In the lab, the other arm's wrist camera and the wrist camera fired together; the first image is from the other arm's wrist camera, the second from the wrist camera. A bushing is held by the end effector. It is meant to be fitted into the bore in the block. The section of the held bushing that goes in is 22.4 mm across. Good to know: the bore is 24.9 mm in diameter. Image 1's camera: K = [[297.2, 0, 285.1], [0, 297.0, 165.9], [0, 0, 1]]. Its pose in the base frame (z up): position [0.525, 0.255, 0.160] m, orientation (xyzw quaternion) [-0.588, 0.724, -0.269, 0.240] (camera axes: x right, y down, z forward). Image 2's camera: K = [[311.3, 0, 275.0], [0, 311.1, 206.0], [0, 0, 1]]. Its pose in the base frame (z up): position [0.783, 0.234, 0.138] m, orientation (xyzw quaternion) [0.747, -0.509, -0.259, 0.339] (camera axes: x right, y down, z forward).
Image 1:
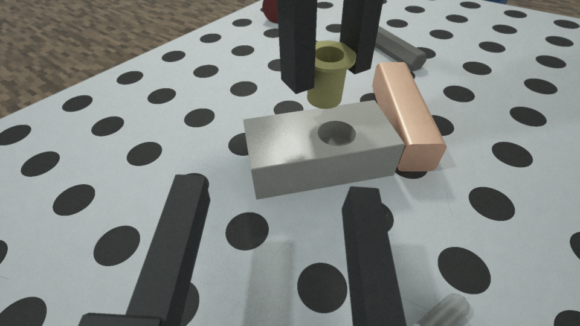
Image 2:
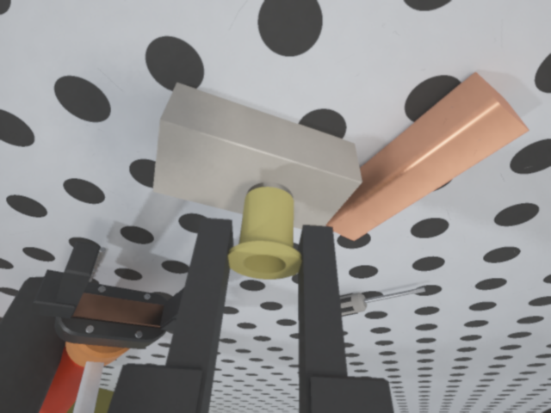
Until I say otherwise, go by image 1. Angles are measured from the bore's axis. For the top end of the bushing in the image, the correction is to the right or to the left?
left
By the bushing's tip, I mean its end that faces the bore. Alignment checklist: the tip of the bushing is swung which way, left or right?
left
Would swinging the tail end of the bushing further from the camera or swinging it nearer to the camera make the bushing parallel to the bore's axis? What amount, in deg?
Further, 3.1°
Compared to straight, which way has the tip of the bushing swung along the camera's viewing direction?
Away from the camera
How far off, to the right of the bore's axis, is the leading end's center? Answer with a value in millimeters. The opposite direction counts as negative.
-10.2
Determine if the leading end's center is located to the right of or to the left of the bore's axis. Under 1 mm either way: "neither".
Left
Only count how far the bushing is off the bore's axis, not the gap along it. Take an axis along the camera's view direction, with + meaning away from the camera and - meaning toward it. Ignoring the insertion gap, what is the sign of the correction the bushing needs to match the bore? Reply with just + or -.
-
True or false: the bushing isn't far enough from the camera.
False
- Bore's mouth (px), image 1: (336, 132)
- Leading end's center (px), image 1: (324, 97)
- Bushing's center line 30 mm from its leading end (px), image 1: (329, 54)
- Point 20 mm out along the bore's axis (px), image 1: (339, 107)
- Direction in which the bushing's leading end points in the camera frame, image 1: [0.01, 0.63, 0.78]
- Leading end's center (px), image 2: (269, 202)
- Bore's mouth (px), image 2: (269, 198)
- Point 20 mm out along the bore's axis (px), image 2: (267, 229)
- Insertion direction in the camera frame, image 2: [0.04, -0.77, 0.64]
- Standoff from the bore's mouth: 17.2 mm
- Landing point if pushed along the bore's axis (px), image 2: (271, 175)
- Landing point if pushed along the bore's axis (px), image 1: (322, 118)
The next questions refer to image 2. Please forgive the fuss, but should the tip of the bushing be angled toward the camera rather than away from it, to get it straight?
No
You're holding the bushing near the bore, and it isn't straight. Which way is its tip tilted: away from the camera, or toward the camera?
toward
